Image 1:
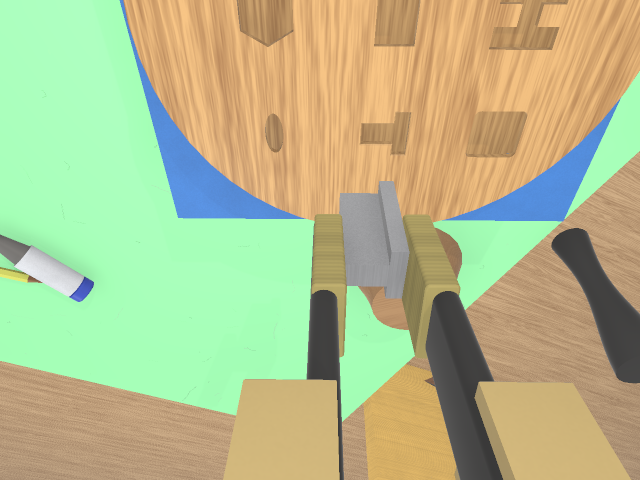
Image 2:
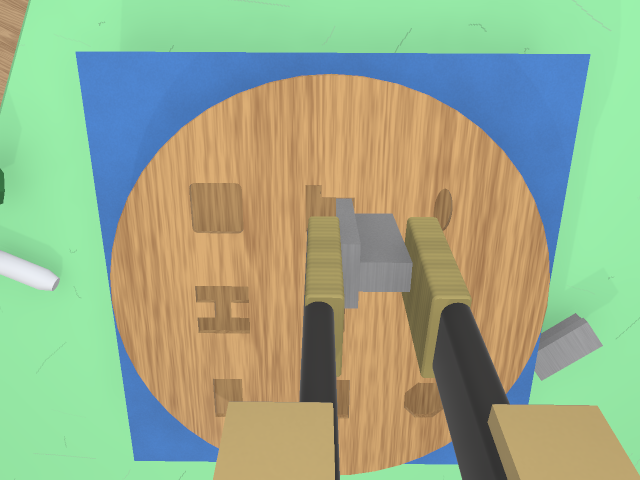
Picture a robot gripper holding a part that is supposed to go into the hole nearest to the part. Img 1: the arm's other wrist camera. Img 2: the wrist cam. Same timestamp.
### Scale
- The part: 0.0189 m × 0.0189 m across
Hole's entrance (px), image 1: [384, 134]
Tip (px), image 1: [365, 203]
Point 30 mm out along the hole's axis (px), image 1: [392, 173]
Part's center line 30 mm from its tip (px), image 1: [371, 256]
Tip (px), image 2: [363, 225]
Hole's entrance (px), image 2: [329, 209]
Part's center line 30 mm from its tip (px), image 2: [372, 263]
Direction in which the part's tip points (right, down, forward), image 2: [0.01, -0.39, 0.92]
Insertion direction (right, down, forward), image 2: [0.01, -0.34, 0.94]
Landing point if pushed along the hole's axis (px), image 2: [355, 196]
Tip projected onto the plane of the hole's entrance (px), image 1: [359, 146]
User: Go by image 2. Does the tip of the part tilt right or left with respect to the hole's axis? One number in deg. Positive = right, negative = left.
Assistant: 0
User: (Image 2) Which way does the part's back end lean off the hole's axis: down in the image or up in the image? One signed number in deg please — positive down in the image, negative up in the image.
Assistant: 3
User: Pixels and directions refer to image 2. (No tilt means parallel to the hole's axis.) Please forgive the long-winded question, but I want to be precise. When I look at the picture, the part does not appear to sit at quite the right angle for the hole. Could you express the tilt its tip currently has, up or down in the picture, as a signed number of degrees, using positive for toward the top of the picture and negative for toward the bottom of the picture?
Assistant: +3°
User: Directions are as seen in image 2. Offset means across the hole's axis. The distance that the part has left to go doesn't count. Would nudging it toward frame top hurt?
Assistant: Yes
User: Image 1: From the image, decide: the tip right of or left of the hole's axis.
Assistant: Left
